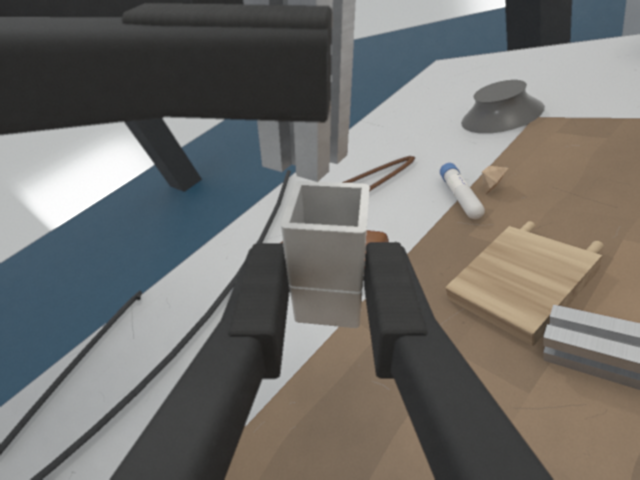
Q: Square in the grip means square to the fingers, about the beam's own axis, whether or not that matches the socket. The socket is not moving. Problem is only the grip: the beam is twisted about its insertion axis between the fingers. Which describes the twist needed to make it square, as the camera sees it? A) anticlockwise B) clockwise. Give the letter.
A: A

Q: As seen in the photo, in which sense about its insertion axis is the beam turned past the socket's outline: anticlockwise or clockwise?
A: clockwise

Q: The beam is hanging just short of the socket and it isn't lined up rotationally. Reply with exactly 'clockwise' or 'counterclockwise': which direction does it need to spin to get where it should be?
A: counterclockwise

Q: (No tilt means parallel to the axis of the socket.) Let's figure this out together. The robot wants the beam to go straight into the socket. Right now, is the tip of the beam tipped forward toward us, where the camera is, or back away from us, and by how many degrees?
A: Forward toward us, 2 degrees.

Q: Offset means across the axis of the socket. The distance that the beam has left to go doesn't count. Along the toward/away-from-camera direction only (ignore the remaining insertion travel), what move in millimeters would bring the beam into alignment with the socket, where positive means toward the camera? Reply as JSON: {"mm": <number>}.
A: {"mm": 3.8}

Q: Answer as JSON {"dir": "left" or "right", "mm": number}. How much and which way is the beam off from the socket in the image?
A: {"dir": "left", "mm": 4.8}

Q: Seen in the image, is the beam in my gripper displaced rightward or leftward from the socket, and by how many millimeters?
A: Leftward, 4.8 mm

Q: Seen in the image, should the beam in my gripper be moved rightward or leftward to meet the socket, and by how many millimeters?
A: Rightward, 4.8 mm

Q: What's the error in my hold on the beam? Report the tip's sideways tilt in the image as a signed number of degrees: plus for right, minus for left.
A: -2°
